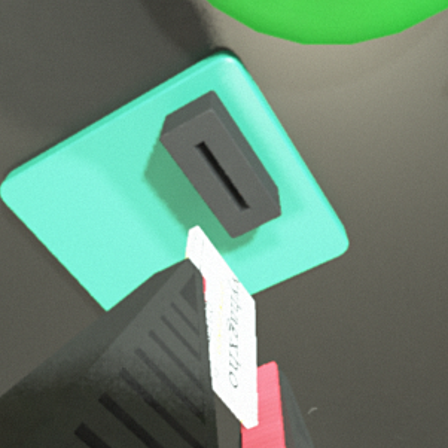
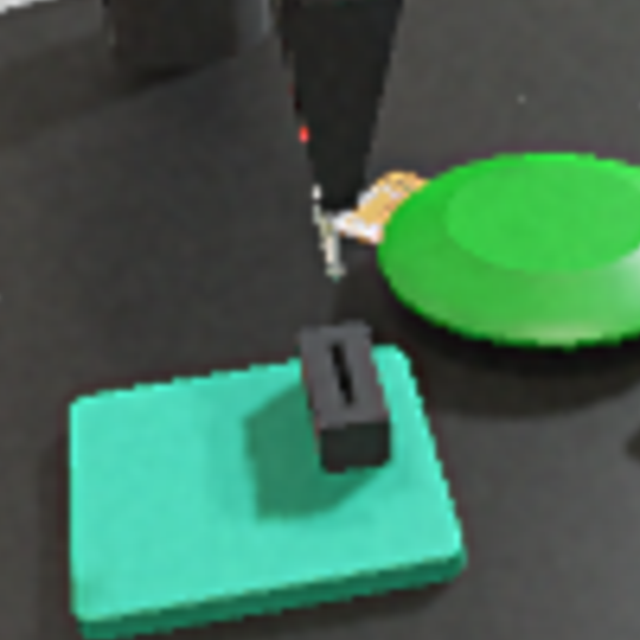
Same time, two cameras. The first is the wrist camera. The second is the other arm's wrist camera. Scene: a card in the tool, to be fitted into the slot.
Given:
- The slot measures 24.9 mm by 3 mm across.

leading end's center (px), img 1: (222, 266)
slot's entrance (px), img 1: (222, 178)
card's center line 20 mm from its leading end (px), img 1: (219, 333)
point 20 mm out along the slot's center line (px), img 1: (221, 220)
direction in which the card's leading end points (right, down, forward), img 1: [0.03, -0.45, 0.89]
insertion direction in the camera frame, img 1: [0.01, -0.47, 0.88]
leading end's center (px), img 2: (329, 249)
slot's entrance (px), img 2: (342, 372)
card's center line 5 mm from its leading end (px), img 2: (327, 229)
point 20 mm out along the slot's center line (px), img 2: (335, 302)
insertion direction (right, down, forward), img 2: [-0.02, 0.73, 0.68]
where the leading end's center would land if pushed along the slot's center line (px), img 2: (341, 376)
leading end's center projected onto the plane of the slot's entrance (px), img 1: (224, 183)
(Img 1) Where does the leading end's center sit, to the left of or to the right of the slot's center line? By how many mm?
1 mm right
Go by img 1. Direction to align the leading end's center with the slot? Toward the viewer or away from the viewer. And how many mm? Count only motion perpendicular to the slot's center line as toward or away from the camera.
2 mm toward
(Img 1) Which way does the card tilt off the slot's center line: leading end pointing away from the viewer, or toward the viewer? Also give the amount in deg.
1° away
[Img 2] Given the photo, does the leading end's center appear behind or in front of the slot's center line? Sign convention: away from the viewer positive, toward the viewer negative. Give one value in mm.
-2
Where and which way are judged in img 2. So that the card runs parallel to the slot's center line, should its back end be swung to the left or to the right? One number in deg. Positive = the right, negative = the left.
0
